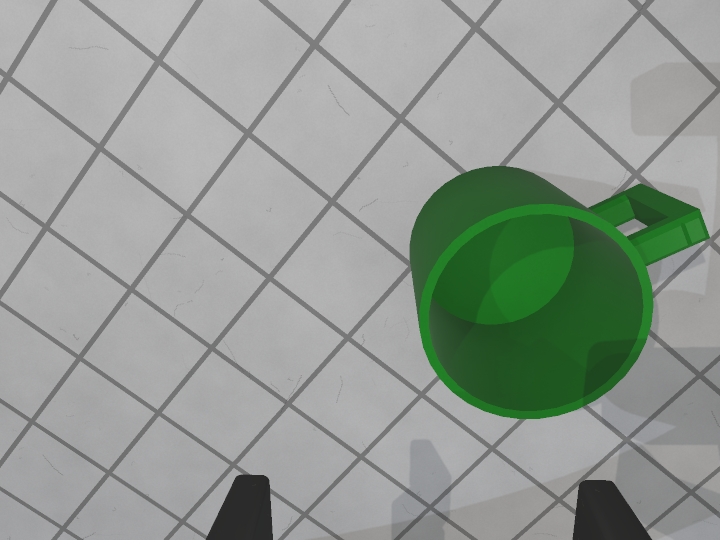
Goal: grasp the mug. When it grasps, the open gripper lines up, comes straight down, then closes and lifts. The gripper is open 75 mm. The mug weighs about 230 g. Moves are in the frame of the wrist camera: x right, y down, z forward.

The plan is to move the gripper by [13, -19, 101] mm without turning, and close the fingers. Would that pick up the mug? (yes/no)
no

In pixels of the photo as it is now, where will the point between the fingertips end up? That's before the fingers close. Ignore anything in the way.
[429, 373]

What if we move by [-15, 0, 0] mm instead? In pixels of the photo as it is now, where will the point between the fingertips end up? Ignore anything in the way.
[360, 516]

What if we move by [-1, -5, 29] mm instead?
[407, 458]

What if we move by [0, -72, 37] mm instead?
[409, 235]

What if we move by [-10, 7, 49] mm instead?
[376, 478]
